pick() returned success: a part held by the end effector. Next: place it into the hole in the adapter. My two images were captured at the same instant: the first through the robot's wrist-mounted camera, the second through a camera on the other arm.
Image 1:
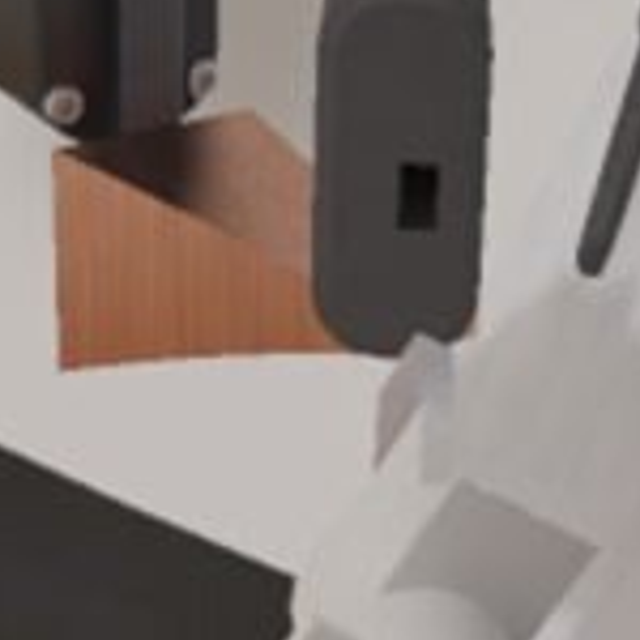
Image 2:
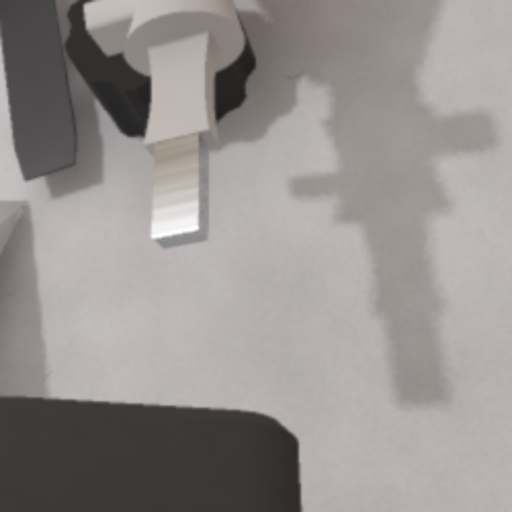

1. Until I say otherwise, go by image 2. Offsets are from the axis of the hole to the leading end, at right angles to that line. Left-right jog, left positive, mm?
4.8 mm
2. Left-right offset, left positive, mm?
-4.8 mm
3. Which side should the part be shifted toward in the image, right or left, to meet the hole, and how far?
Left, 4.8 mm
